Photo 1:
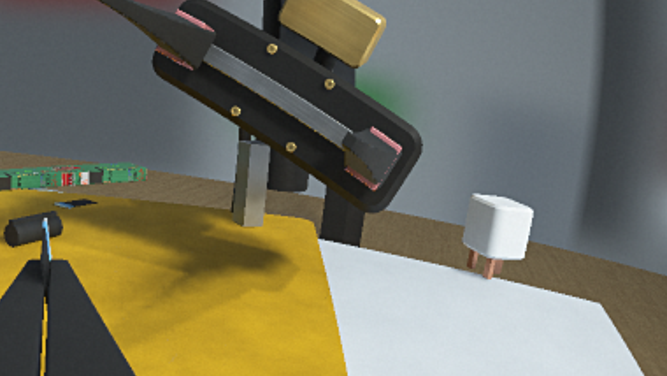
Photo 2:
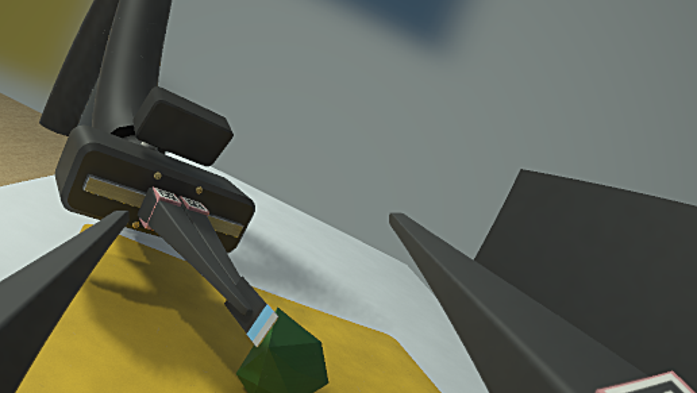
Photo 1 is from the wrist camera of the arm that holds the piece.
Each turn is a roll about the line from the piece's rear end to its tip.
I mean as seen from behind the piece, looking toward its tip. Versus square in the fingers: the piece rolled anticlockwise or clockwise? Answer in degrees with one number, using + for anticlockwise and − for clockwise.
6.8
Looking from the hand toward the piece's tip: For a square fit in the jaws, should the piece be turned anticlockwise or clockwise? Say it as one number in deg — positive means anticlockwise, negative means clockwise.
-6.8
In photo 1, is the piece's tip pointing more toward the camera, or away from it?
Away
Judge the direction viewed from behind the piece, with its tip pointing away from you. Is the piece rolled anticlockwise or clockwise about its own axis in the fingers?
Anticlockwise
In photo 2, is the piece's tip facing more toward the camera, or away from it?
Toward
